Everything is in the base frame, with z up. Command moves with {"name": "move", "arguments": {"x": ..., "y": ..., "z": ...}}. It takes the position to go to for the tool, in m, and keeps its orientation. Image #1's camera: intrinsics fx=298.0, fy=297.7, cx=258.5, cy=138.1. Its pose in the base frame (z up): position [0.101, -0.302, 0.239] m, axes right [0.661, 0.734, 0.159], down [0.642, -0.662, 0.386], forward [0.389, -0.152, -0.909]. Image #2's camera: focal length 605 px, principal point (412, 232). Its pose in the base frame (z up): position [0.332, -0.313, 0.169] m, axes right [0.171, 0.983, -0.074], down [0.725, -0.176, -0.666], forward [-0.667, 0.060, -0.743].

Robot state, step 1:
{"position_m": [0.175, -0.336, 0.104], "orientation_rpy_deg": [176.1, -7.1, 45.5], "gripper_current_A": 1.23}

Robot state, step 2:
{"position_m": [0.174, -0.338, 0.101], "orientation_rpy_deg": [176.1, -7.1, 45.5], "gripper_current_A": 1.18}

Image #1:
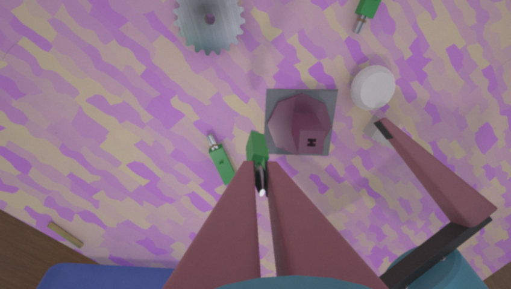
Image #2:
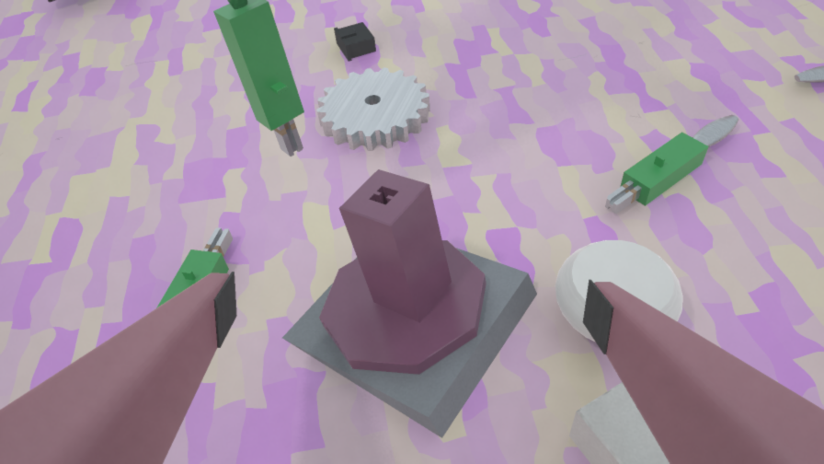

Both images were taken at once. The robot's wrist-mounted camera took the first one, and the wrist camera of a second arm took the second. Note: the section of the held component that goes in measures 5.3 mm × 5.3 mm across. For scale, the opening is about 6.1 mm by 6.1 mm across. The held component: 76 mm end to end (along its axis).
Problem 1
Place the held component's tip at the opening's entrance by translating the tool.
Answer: {"name": "move", "arguments": {"x": 0.207, "y": -0.313, "z": 0.107}}

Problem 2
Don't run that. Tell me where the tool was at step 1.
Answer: [0.175, -0.336, 0.104]

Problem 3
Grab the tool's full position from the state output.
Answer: [0.174, -0.338, 0.101]

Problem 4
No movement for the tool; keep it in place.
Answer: {"name": "move", "arguments": {"x": 0.174, "y": -0.338, "z": 0.101}}
